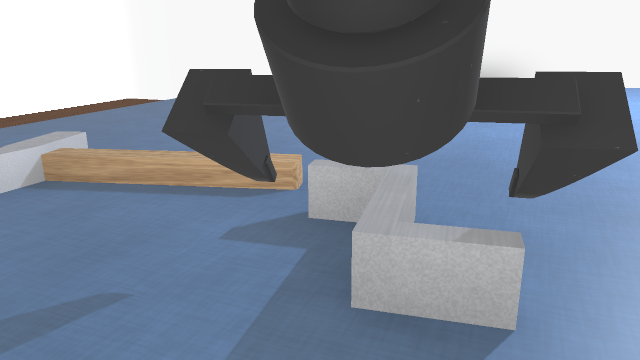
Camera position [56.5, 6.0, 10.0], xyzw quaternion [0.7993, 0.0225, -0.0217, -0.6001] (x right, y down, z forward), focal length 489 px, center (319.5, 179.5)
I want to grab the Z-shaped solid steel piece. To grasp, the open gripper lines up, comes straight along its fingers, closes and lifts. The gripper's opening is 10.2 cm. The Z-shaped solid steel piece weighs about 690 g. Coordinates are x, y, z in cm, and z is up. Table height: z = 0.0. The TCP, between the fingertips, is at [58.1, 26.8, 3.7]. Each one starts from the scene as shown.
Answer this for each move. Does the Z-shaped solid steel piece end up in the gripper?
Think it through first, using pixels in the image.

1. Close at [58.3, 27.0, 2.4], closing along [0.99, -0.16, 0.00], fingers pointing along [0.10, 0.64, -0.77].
Open fingertips: [281, 204] and [508, 219]
Their height above the table: 2.4 cm
Way in: clear.
The fingers overlap it by 1.2 cm from their tips.
Width at the pads: 1.4 cm
Once gripped, the pads press on it head-on.
Weight: about 690 g
Center of mass: [390, 223]
The pads can hold that.
Answer: Yes.

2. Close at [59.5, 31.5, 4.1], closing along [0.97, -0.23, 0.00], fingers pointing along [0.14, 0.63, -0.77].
Open fingertips: [314, 147] and [509, 158]
Their height above the table: 4.1 cm
Way in: clear.
Between the pads: nothing. They close 1.1 cm short of it.
Answer: No.

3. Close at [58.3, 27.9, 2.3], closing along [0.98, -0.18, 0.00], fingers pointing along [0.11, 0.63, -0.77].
Open fingertips: [284, 198] and [502, 214]
Their height above the table: 2.3 cm
Way in: clear.
The fingers overlap it by 1.2 cm from their tips.
Width at the pads: 1.4 cm
Once gripped, the pads press on it head-on.
Weight: about 690 g
Center of mass: [390, 223]
The pads can hold that.
Answer: Yes.

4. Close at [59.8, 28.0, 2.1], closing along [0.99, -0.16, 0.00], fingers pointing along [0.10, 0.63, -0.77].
Open fingertips: [314, 203] and [535, 218]
Their height above the table: 2.1 cm
Way in: clear.
The fingers overlap it by 1.5 cm from their tips.
Width at the pads: 1.4 cm
Once gripped, the pads press on it head-on.
Weight: about 690 g
Center of mass: [390, 223]
The pads can hold that.
Answer: Yes.
